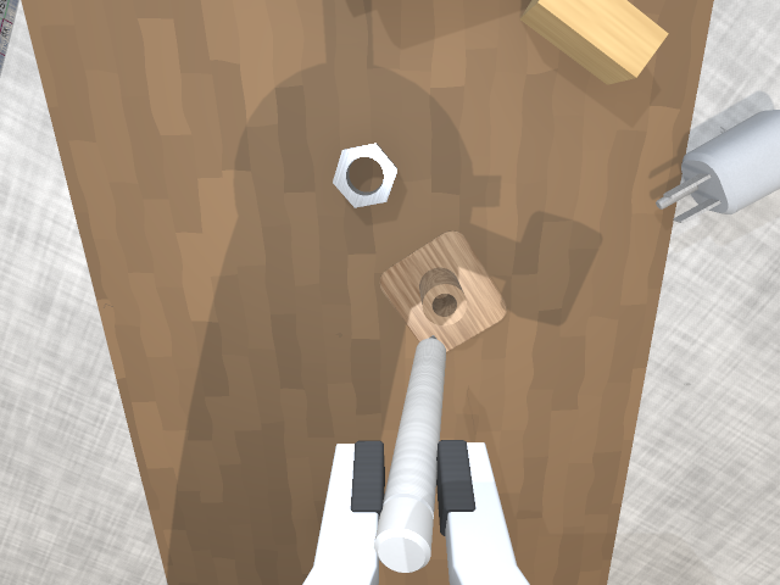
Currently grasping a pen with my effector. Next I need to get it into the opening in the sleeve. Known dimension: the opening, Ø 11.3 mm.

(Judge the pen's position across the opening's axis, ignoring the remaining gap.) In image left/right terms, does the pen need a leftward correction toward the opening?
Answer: No
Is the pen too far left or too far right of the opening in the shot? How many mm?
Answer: Left, 7.6 mm
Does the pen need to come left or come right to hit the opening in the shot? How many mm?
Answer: Right, 7.6 mm
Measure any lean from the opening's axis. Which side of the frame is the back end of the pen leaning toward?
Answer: Left
